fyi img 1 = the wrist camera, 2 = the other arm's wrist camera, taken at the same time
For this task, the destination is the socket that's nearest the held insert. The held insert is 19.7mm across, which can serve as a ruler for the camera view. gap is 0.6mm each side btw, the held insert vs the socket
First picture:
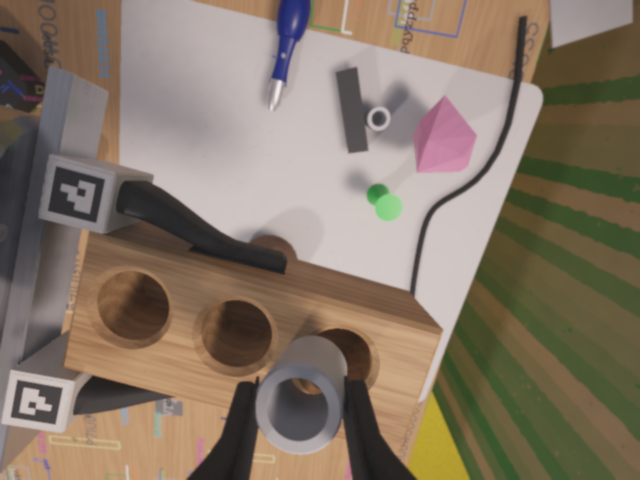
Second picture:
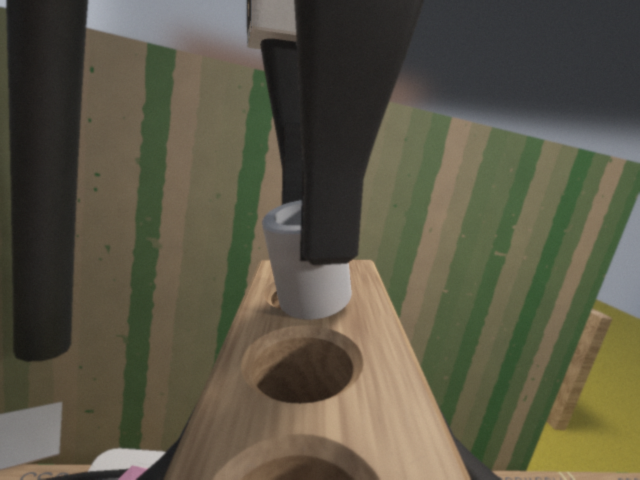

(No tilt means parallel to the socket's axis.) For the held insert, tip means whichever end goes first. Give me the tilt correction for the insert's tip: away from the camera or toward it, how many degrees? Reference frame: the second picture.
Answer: Toward the camera, 9°
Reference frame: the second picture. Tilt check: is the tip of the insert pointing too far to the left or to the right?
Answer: right
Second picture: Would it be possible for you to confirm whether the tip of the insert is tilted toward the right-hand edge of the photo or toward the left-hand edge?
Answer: It is tilted toward the right-hand edge.
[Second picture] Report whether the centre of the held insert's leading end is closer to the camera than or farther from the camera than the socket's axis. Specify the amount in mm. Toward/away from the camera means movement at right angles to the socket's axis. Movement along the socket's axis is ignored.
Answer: 6.9 mm closer
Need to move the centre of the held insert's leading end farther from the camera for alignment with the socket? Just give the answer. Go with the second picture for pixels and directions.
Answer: Yes
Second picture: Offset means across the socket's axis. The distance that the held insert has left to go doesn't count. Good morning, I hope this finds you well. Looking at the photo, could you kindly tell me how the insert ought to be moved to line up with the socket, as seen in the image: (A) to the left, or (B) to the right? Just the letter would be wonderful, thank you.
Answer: A
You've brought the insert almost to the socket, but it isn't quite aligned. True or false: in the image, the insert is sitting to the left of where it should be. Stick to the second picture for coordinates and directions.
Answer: False
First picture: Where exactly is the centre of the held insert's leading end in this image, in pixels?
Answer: (312, 370)
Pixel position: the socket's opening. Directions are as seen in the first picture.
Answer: (337, 364)
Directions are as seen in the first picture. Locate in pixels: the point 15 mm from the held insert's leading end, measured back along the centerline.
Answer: (304, 392)
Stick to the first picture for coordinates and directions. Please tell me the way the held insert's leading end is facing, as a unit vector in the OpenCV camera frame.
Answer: [0.12, 0.03, 0.99]
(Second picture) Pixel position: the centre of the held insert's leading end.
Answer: (315, 295)
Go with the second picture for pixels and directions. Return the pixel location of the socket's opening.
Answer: (306, 291)
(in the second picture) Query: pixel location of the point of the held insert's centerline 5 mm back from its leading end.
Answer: (312, 279)
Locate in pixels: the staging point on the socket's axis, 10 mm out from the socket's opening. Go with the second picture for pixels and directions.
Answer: (306, 259)
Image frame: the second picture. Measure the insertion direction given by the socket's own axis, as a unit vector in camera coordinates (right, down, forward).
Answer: [0.00, 0.95, 0.30]
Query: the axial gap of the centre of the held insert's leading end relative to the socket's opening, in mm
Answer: 2.1
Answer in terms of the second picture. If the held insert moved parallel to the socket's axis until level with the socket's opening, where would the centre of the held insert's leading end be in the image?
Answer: (315, 302)
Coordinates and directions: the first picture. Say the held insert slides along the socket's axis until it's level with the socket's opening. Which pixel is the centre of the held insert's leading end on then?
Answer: (312, 366)
